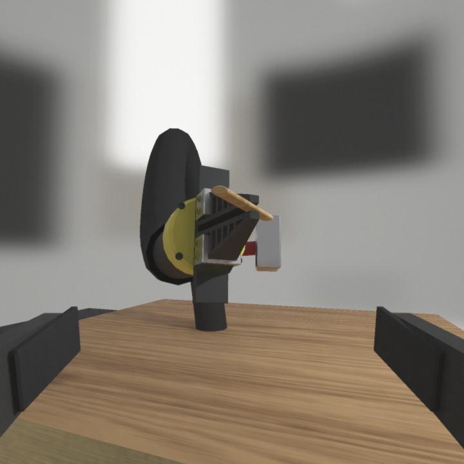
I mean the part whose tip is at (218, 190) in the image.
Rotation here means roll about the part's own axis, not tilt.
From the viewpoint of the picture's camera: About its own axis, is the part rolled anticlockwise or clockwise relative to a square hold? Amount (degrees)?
clockwise, 13.2 deg
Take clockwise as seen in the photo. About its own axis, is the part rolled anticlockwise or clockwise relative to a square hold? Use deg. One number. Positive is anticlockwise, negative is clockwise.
-13.2
